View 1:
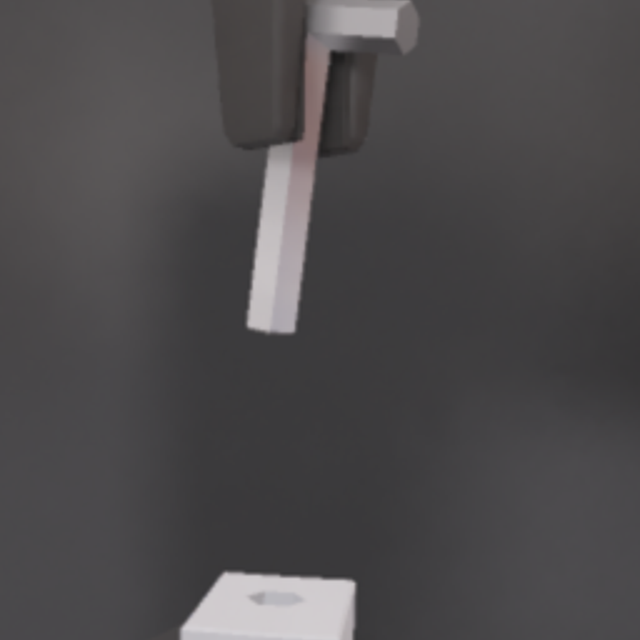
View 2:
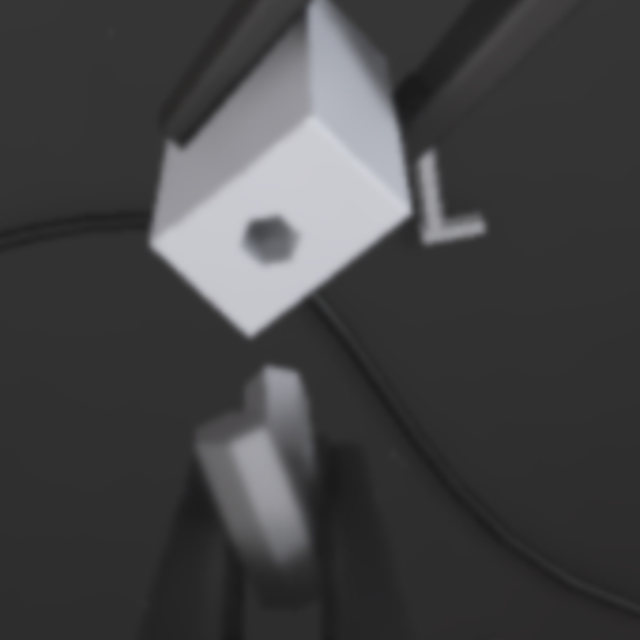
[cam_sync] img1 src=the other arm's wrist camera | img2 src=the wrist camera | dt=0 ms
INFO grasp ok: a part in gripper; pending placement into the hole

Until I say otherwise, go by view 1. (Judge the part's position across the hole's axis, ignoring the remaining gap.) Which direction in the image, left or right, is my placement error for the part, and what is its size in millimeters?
Left, 1.4 mm

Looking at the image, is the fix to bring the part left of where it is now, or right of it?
The fix is to bring it right.

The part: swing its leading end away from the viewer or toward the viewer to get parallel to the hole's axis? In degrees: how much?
7.4° toward

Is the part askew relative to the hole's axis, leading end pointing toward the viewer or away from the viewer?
away

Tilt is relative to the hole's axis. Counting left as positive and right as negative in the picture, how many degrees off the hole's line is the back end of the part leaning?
-4.8°

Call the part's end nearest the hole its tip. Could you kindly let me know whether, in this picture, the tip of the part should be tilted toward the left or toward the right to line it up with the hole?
The tip should be tilted toward the right.

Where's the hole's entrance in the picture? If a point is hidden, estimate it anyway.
(276, 598)

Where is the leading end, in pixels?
(271, 330)

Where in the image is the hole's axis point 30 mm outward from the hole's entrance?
(284, 319)

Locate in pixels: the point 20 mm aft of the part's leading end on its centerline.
(294, 140)

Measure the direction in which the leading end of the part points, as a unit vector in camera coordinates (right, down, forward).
[-0.12, 0.99, -0.06]

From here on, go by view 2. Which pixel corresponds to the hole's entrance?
(270, 240)

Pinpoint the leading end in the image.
(275, 392)

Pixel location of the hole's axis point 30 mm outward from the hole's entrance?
(267, 387)

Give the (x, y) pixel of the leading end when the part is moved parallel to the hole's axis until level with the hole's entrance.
(277, 251)

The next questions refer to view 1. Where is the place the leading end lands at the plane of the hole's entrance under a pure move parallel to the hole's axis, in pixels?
(262, 596)

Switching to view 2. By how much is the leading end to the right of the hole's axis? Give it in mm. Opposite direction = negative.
0.7

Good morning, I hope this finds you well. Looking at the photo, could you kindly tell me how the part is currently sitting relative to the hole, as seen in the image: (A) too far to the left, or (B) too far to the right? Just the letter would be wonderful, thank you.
B
